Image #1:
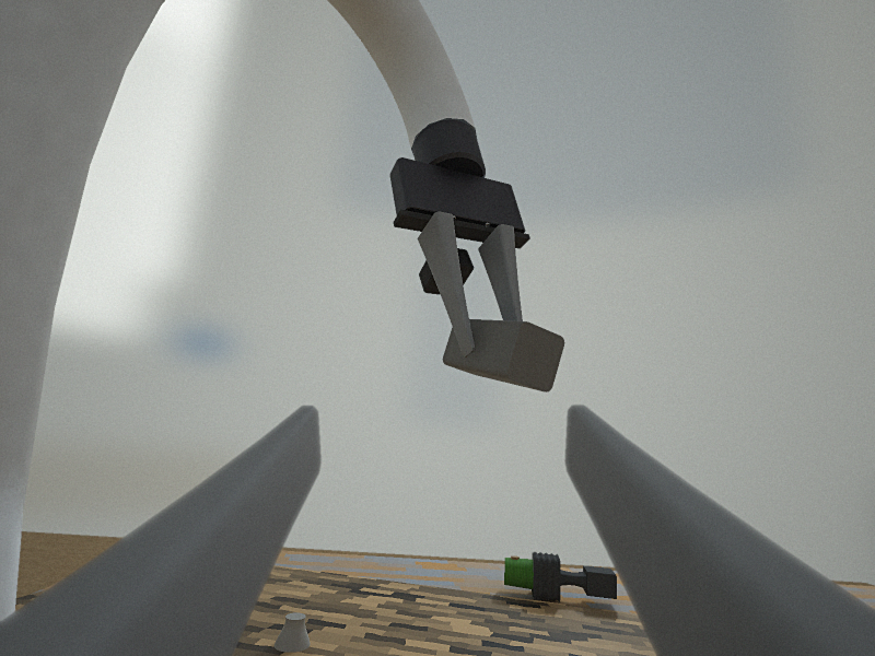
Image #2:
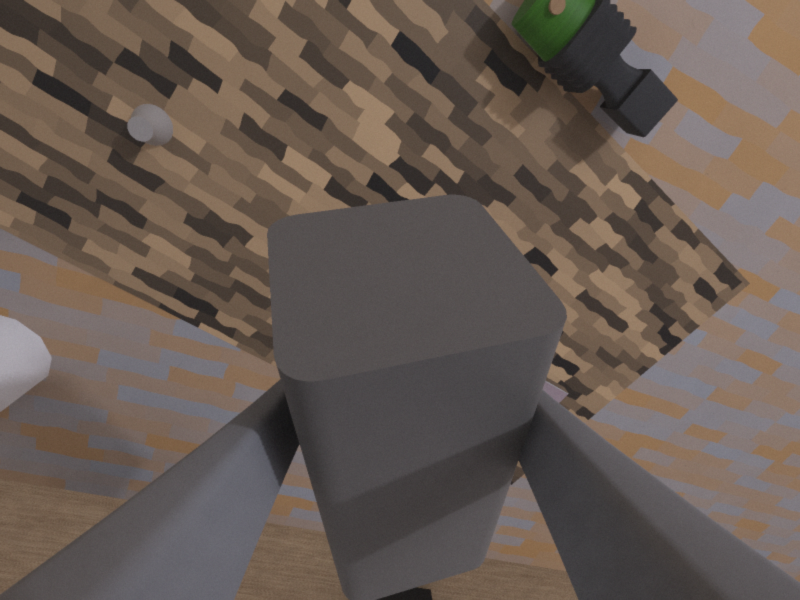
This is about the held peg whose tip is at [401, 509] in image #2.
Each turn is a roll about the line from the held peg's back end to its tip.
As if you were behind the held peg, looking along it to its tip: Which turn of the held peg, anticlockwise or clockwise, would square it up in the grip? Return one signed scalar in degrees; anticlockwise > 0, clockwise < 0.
-14.9
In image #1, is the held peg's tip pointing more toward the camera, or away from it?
Toward
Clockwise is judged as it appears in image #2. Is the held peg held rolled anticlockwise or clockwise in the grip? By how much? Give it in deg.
14.9° anticlockwise
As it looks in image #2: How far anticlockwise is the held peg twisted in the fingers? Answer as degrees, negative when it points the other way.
14.9
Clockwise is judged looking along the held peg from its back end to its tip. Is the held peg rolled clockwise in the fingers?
No
